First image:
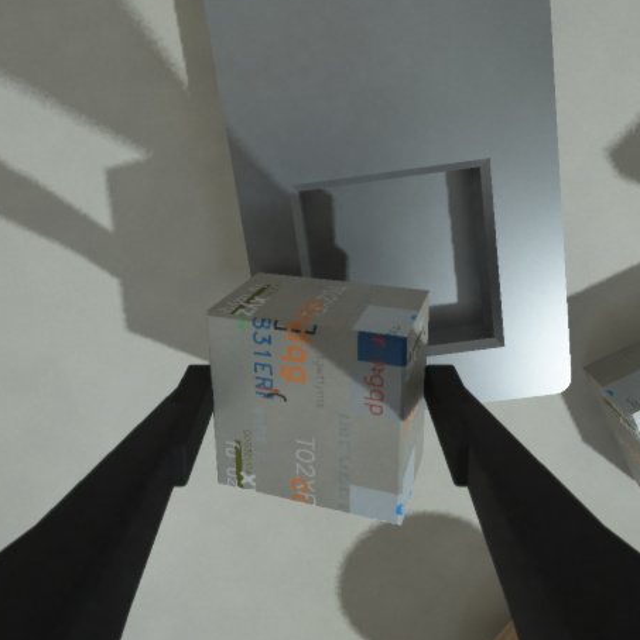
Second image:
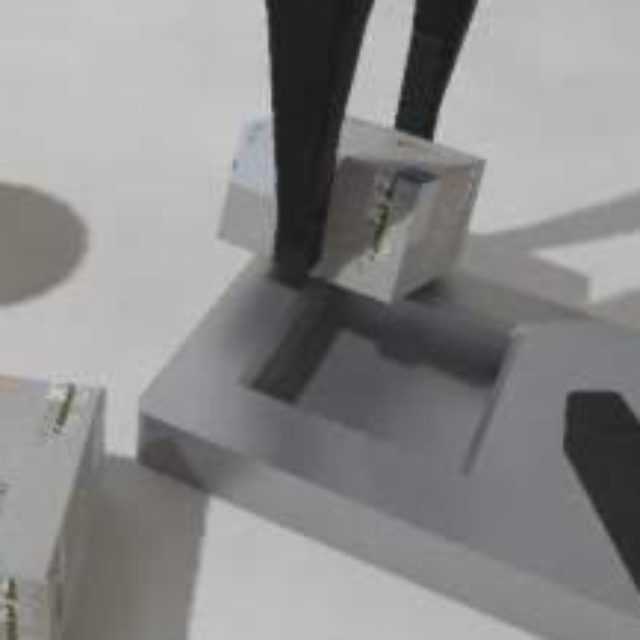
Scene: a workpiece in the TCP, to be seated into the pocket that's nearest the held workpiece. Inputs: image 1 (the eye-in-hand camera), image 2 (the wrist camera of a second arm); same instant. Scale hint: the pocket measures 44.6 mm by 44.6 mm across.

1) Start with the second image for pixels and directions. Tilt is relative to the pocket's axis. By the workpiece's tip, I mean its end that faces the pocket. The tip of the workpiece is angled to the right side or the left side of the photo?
It is angled to the left side.

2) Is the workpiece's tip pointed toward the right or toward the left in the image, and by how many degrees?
Toward the left, 4°

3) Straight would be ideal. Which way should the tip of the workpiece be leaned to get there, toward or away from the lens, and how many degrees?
Away from the lens, 19°

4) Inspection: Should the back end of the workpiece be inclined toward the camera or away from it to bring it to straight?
The back end should be inclined 19° toward the camera.

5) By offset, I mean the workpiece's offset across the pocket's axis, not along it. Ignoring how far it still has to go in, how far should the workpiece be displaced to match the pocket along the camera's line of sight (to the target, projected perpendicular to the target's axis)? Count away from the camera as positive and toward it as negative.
-21.3 mm

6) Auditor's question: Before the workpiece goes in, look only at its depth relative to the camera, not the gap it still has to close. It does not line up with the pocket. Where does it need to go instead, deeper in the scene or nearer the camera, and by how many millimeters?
Nearer the camera, 21.3 mm

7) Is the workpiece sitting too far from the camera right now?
Yes

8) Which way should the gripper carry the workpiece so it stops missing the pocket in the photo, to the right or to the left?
It should carry it to the right.

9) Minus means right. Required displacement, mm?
-14.3 mm

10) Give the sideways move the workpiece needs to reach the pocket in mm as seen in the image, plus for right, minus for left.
+14.3 mm
